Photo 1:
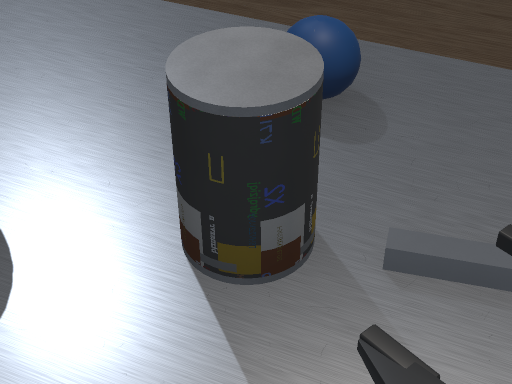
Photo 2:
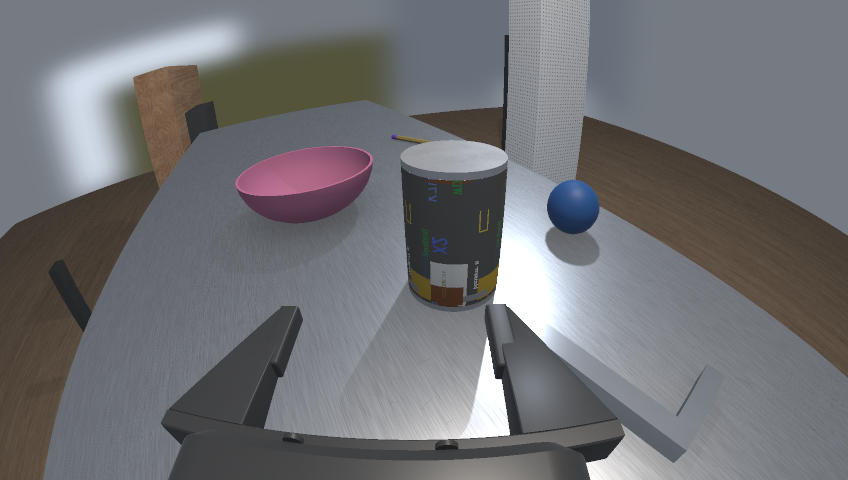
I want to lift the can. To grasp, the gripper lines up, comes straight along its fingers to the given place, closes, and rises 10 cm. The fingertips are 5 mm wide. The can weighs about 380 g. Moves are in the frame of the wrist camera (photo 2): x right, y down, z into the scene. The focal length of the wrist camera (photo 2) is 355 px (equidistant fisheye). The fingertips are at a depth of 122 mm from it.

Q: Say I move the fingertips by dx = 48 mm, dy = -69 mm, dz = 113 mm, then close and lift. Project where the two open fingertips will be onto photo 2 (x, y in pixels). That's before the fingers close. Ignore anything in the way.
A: [429, 177] and [525, 176]

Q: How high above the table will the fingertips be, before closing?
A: 97 mm

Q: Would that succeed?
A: No

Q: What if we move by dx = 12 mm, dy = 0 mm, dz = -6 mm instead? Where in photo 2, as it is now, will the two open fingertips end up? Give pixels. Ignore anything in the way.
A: [328, 317] and [521, 314]

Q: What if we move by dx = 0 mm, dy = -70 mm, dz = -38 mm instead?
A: [261, 83] and [506, 68]

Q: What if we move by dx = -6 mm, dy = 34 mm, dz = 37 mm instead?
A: [319, 365] and [457, 366]

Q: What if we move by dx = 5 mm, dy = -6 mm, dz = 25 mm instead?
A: [332, 287] and [487, 284]

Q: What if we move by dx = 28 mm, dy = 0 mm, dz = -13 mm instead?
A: [370, 324] and [572, 316]

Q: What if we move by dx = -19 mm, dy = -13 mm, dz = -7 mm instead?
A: [244, 277] and [429, 276]

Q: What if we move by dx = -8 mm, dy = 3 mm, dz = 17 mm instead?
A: [297, 312] and [458, 311]
